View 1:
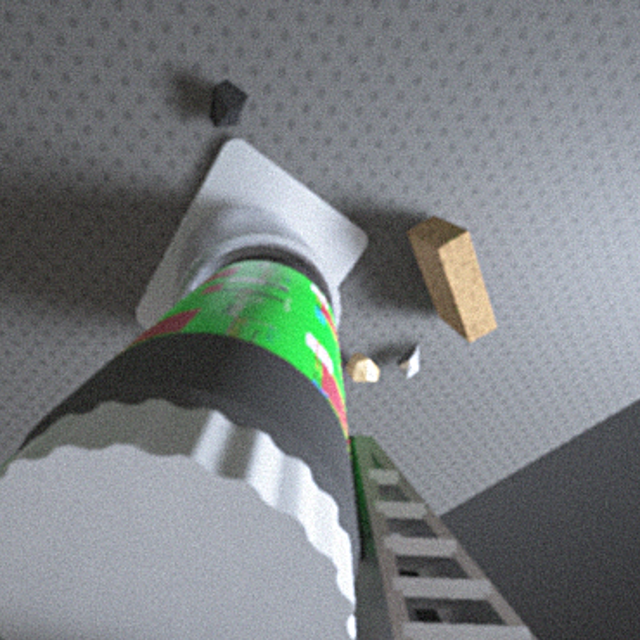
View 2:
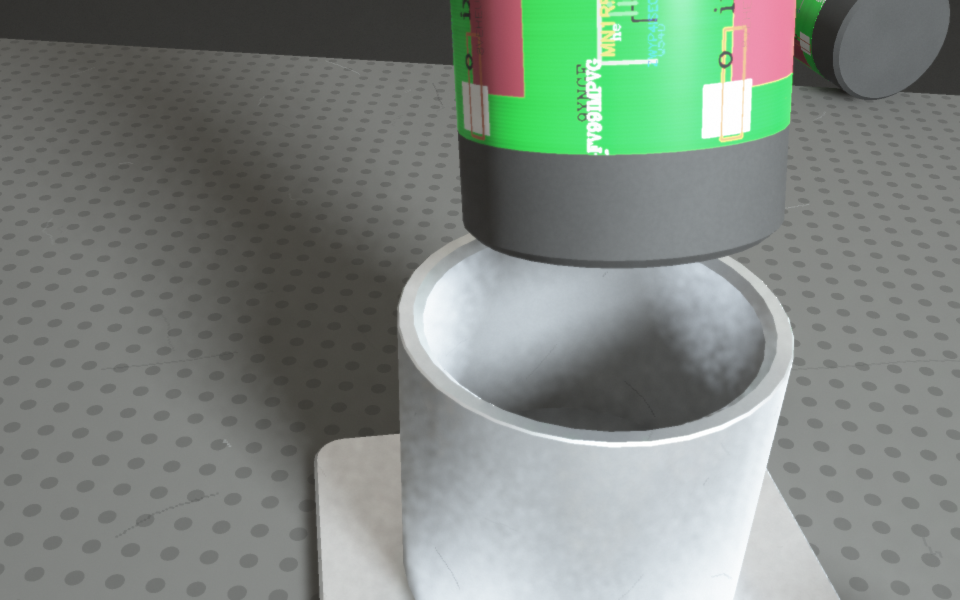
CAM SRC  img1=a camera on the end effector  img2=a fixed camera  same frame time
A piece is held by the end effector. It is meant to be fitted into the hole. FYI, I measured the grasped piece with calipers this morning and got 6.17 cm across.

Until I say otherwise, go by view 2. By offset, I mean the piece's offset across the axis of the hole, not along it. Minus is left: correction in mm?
-3.3 mm

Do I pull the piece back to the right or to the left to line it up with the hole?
left

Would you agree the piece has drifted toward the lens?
No

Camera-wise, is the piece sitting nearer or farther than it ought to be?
farther

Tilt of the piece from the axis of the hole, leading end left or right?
Right

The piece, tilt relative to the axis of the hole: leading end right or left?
Right

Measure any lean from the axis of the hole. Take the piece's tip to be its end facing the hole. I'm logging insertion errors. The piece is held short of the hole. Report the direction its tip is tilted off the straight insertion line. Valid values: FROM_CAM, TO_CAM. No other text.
TO_CAM

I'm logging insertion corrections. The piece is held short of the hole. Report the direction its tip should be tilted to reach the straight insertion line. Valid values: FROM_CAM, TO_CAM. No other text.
FROM_CAM
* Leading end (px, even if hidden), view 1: (262, 328)
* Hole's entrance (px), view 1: (257, 321)
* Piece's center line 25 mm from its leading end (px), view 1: (255, 346)
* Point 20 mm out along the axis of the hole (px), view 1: (262, 339)
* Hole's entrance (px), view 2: (593, 311)
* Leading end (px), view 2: (620, 223)
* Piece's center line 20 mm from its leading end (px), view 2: (619, 121)
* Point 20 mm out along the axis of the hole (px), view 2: (602, 226)
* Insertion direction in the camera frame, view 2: [-0.03, 0.83, 0.56]
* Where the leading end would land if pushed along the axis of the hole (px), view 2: (610, 302)
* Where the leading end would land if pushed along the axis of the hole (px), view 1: (257, 311)
